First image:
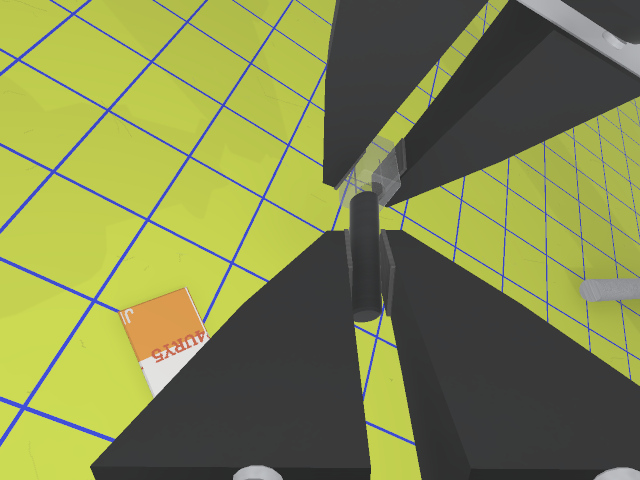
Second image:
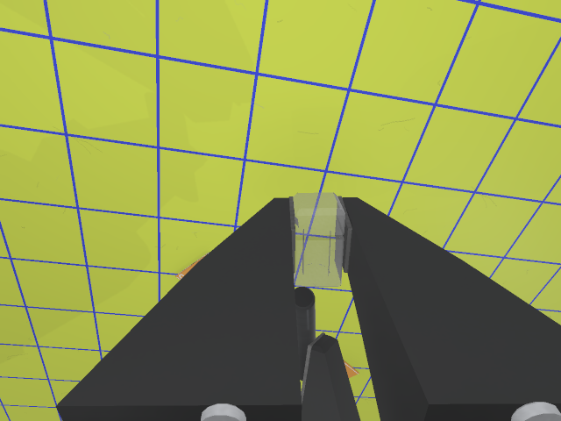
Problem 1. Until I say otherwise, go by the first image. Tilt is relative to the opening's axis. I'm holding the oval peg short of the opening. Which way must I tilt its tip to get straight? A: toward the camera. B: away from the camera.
B
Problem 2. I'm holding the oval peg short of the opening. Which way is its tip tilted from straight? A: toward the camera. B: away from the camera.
A
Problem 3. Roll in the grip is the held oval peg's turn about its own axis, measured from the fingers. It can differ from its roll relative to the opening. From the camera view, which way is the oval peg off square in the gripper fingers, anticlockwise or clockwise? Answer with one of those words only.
clockwise
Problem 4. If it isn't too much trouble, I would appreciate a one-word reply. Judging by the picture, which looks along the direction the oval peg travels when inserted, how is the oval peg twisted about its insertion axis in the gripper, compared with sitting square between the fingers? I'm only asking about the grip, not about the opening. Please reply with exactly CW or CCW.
CW
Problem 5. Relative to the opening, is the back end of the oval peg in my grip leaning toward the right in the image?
No
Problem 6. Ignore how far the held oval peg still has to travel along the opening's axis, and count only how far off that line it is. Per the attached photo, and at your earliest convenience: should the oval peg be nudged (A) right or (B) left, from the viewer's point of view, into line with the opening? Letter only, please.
A
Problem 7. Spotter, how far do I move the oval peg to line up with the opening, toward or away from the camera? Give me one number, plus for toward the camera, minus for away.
-4.5 mm
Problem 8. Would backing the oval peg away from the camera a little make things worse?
No
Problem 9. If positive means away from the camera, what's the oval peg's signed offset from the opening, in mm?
-4.5 mm
